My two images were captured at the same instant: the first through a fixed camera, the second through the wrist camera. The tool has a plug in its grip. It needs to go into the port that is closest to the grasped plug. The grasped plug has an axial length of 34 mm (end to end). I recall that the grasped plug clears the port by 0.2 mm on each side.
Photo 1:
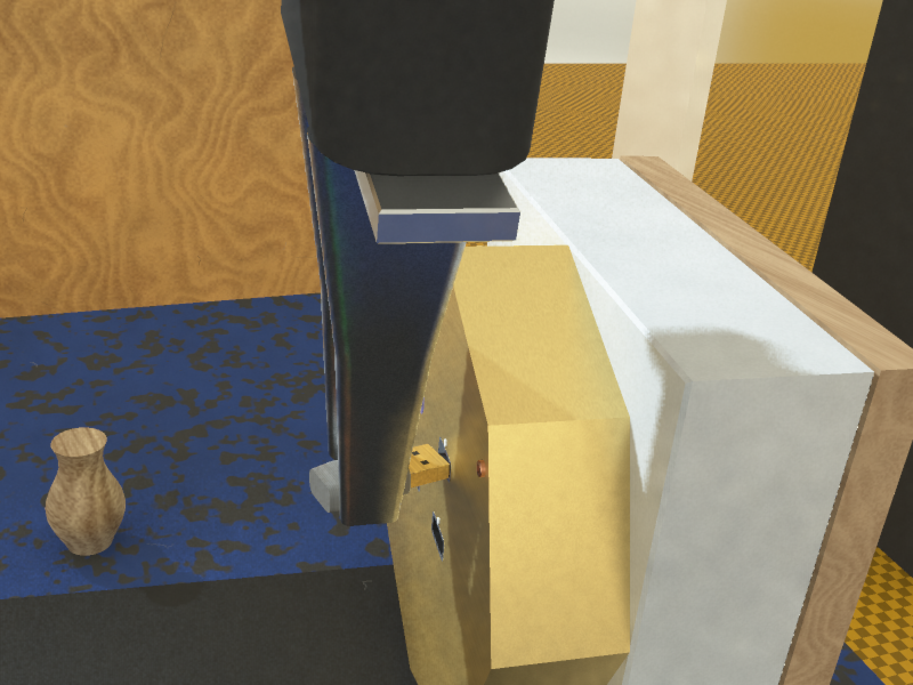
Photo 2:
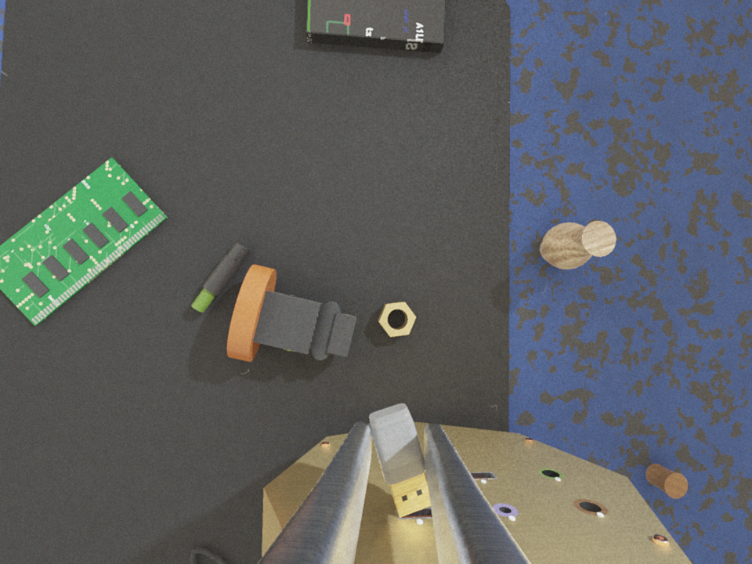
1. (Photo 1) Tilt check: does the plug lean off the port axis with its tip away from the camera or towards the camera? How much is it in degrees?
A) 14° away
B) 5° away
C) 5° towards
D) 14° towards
A

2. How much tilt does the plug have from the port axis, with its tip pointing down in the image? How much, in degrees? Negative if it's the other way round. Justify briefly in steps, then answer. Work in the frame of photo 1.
Tip at [438, 460]
30 mm back along its center line: [335, 486]
If it were straight, that would be at [326, 468]
The difference has a component of 18.7 px down in the image
At about 3.93 px/mm, that's 18.7 / 3.93 = 4.8 mm
Its back end leans asin(4.8 / 30) = 9° that way, so its tip points up in the image
=> -9

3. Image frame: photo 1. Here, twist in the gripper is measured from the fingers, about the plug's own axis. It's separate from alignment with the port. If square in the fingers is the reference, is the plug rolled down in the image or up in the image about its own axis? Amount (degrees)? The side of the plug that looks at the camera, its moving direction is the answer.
13° up

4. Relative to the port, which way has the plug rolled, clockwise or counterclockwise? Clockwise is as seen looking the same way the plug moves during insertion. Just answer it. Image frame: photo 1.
Counterclockwise

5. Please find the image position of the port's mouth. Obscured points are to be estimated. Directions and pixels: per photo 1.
[444, 459]

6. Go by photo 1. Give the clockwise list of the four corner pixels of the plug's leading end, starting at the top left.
[428, 443], [450, 463], [449, 478], [427, 457]

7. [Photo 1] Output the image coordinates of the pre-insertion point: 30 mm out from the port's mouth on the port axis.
[333, 466]

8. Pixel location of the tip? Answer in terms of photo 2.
[414, 508]

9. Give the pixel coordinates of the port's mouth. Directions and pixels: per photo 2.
[416, 513]

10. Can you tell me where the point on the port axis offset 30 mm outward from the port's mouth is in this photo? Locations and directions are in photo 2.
[417, 424]

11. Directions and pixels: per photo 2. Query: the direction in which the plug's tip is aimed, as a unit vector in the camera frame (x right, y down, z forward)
[0.27, 0.96, -0.01]

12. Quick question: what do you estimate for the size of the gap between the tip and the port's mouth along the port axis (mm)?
1.8

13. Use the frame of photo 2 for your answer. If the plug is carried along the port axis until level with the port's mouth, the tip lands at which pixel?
[414, 513]

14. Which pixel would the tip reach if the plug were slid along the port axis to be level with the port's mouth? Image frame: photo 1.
[445, 460]
